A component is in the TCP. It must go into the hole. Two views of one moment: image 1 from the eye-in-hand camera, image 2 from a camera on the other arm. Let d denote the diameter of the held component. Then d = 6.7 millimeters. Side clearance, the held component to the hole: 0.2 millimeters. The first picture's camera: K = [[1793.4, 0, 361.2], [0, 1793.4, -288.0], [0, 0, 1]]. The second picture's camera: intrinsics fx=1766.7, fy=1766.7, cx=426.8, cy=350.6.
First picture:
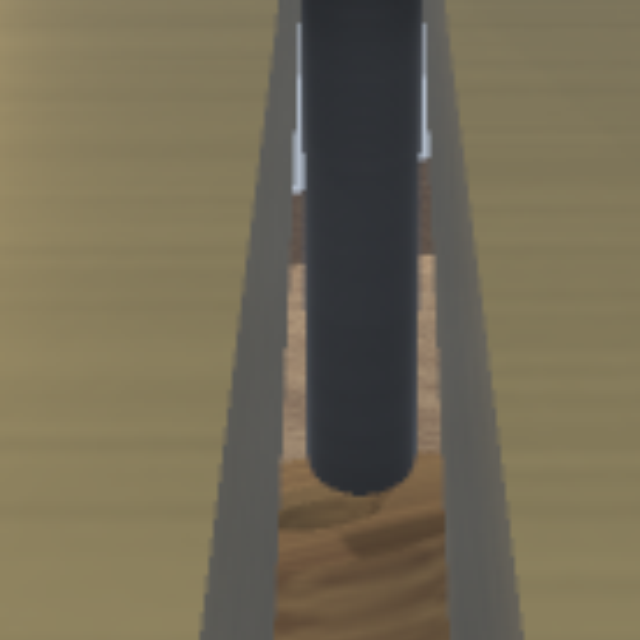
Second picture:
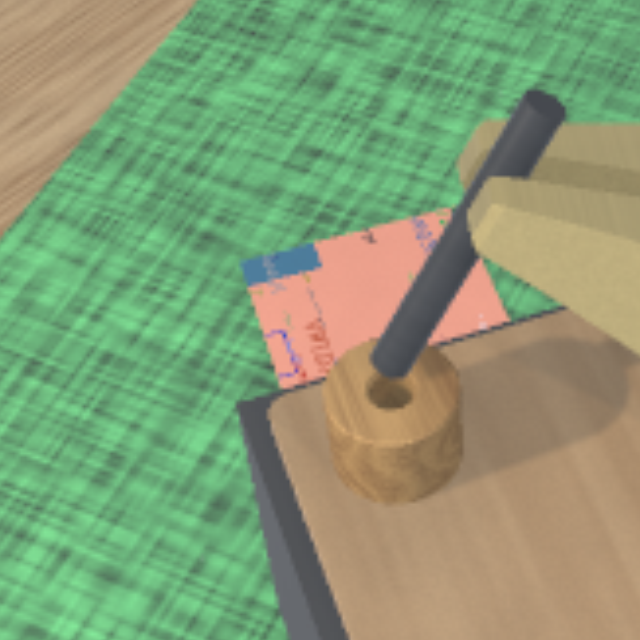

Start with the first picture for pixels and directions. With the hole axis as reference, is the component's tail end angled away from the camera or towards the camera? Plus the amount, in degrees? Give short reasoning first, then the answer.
If it were straight, the component would be seen about 74° from end-on
It's seen about 46° from end-on
Its tail end leans 74 - 46 = 28° towards the camera, so its tip points away from the camera
Answer: 28 degrees towards
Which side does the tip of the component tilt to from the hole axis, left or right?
Left
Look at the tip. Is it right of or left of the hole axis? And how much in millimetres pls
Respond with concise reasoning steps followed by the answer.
Tip at (361, 453), hole at (323, 505)
Gap along the axis ≈ 2.8 mm
Pushed straight in, it lands at (367, 499)
Its miss has a component of 45.0 px right
Scale that way ≈ 16.35 px/mm
Offset = 45.0 / 16.35 = 2.8 mm
Answer: 2.8 mm right
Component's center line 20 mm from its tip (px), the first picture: (361, 183)
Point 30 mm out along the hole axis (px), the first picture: (262, 14)
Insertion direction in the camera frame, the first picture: [0.13, 0.99, -0.11]
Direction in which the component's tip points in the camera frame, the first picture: [0.00, 0.93, 0.37]
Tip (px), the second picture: (389, 363)
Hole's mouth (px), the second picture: (391, 388)
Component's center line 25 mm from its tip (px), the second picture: (458, 249)
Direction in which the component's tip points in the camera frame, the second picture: [-0.42, 0.69, 0.59]
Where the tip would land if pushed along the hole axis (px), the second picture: (390, 374)
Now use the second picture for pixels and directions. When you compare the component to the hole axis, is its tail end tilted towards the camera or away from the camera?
Away
